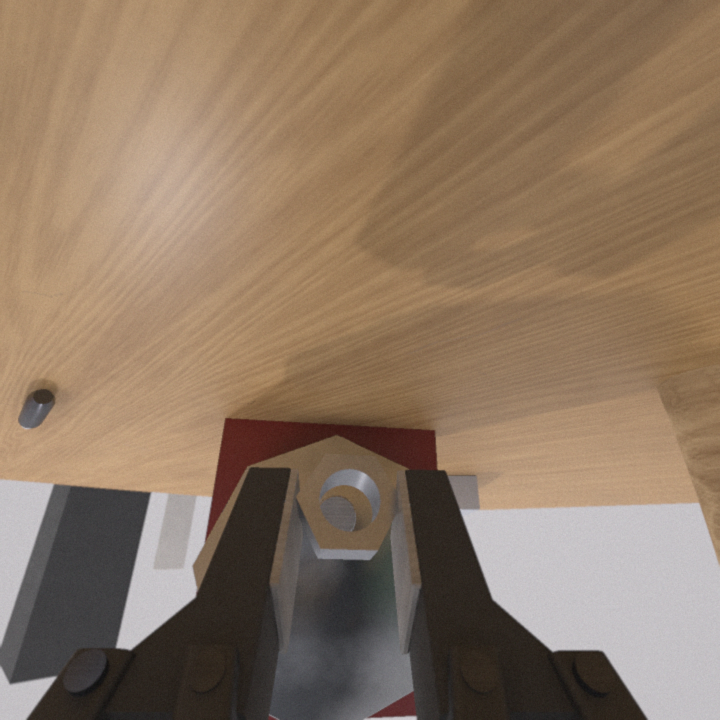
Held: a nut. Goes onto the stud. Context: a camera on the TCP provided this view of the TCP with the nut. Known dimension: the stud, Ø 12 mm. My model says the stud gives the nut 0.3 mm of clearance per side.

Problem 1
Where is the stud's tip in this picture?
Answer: [336, 517]
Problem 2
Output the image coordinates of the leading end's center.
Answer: [344, 512]
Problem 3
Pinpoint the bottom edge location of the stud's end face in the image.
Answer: [335, 539]
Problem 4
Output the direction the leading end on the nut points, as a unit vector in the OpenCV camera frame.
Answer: [-0.14, 0.59, 0.80]
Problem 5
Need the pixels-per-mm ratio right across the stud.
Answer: 3.6
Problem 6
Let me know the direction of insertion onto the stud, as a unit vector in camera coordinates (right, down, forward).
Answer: [-0.15, 0.41, 0.90]
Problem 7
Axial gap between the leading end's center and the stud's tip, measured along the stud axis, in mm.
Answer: Hard to tell when looking along the axis: about 16 to 28 mm. A look from the side would help.
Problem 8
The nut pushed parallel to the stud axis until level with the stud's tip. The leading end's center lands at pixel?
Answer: [335, 516]
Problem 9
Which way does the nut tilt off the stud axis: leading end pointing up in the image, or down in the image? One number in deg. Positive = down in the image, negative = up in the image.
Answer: 12
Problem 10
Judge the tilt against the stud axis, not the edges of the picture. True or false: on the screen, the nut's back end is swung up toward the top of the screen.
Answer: True
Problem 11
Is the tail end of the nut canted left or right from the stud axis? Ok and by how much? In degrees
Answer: Left, 1°
